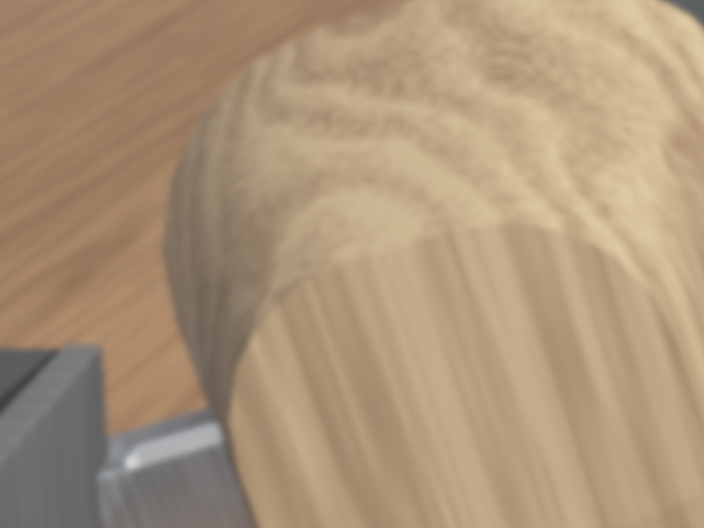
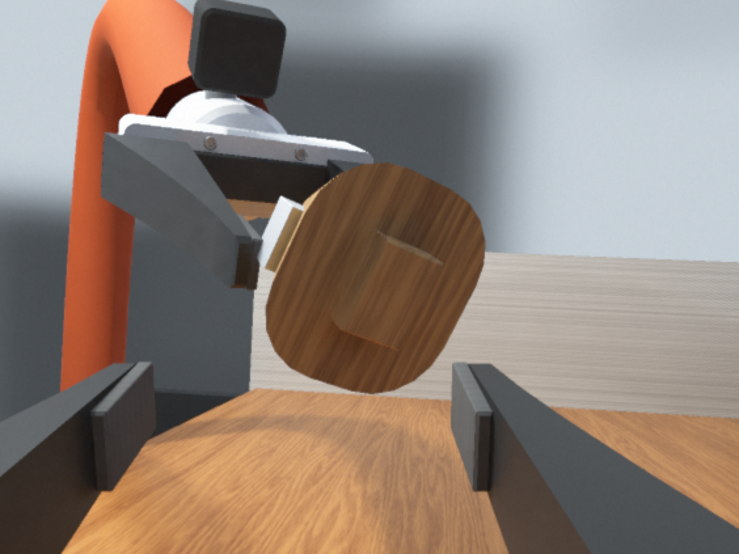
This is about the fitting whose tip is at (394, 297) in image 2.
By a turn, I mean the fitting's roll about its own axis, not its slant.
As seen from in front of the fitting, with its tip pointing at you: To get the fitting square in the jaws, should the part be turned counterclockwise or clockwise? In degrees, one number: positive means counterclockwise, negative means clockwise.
17
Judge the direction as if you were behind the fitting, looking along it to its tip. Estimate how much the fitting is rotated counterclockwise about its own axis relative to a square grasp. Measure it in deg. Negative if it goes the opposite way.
17
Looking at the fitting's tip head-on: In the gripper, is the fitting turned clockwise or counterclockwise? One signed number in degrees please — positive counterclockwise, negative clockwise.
-17
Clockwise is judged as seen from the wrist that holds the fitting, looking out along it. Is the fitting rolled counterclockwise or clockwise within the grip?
Counterclockwise
